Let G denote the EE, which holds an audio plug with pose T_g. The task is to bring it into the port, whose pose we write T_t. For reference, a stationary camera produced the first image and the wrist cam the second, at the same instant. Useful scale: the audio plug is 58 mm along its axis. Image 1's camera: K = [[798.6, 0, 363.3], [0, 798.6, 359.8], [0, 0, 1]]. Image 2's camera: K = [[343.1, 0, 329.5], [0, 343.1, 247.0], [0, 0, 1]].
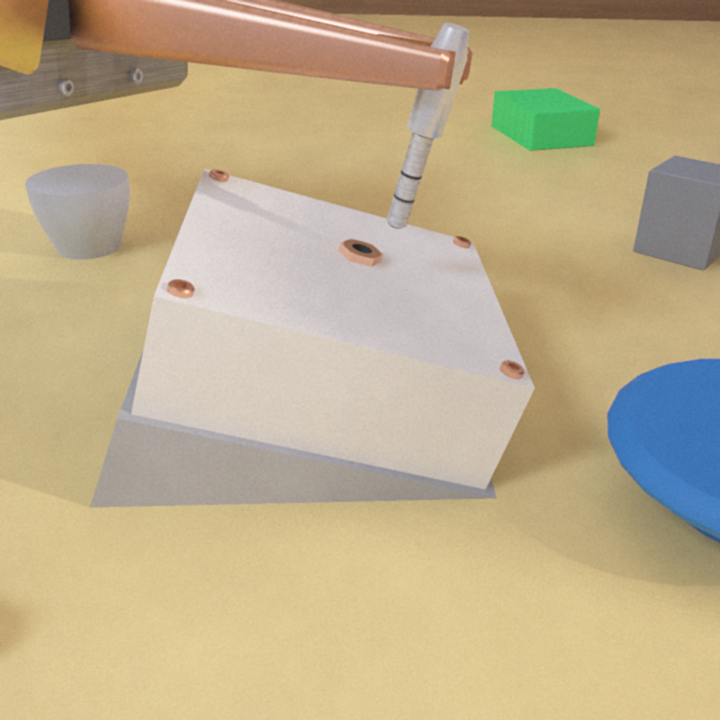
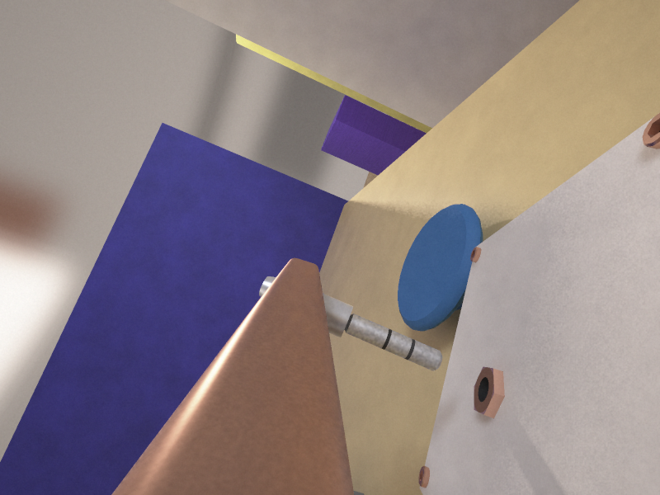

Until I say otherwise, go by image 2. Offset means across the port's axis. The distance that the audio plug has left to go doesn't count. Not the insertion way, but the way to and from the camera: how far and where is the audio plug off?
7.1 mm too far from the camera

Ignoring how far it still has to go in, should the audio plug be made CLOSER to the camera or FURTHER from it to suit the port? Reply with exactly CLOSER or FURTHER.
CLOSER

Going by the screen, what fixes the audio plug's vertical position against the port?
Bring it lower

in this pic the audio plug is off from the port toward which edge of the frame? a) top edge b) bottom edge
a

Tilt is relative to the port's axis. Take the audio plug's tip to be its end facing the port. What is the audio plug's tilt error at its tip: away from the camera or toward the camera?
The tip is off by 2.6° away from the camera.

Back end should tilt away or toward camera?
away

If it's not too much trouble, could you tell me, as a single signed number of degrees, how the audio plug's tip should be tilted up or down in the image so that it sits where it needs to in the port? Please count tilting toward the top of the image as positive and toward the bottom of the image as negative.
+4.6°

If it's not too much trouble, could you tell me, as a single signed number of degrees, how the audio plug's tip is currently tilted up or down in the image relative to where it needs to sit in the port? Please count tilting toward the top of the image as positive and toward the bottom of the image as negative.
-4.6°

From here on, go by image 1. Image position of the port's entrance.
(362, 248)

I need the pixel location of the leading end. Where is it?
(395, 225)

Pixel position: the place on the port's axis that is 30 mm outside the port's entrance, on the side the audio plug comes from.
(392, 156)

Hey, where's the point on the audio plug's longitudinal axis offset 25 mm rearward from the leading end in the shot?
(419, 147)

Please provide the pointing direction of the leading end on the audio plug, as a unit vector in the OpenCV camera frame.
[-0.25, 0.79, 0.56]

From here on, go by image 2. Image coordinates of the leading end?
(439, 362)

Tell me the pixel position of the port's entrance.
(483, 389)

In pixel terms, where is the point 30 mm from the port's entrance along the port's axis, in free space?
(378, 353)

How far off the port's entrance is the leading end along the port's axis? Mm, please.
11.3 mm

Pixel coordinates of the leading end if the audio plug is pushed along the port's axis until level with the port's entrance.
(476, 374)

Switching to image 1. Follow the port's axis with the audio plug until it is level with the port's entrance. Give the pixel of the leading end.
(384, 258)

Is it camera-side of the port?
Yes.

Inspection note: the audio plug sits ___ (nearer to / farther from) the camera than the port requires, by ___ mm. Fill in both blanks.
Nearer to, 2.1 mm
